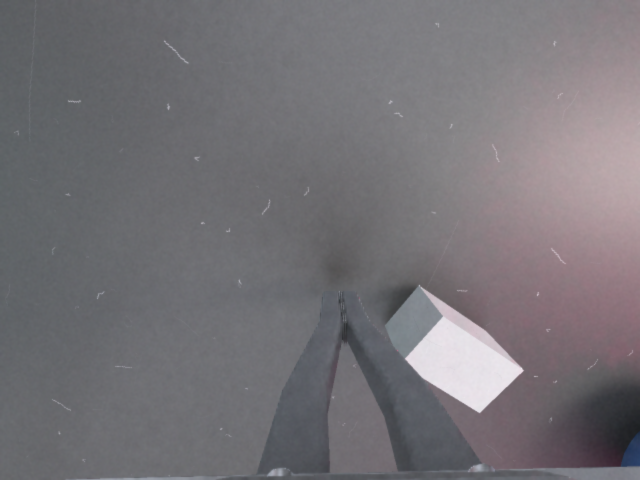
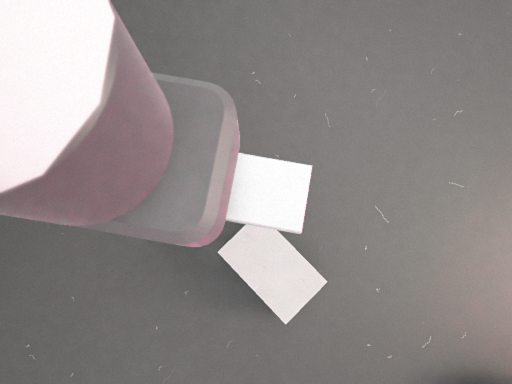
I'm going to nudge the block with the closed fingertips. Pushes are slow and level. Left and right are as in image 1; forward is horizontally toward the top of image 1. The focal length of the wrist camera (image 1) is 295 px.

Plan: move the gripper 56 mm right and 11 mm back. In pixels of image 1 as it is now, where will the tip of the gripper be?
[451, 319]

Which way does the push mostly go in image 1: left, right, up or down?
right

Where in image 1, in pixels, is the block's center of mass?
[447, 345]

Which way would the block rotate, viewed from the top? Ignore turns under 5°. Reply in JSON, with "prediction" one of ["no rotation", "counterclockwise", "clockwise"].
{"prediction": "clockwise"}

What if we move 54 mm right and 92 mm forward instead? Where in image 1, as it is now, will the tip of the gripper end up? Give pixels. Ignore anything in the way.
[477, 95]
